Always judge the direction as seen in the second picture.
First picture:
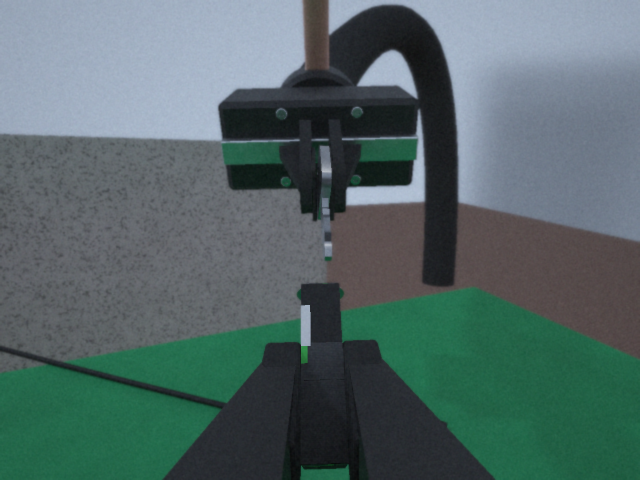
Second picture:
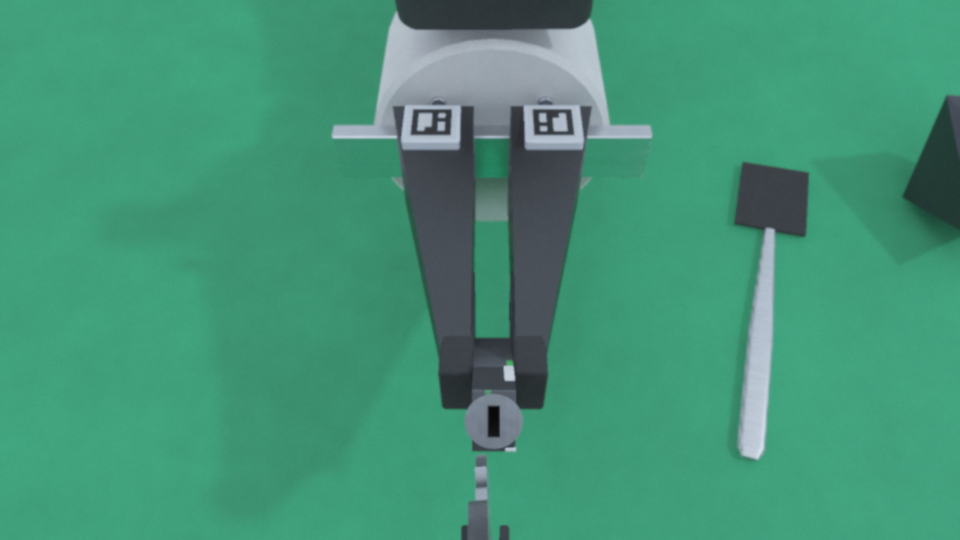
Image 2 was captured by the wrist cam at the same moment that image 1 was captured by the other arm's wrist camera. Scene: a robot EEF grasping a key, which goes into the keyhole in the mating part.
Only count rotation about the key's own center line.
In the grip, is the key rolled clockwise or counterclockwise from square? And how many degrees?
Counterclockwise, 5°
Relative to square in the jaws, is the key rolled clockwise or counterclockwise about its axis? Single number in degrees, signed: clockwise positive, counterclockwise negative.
-5
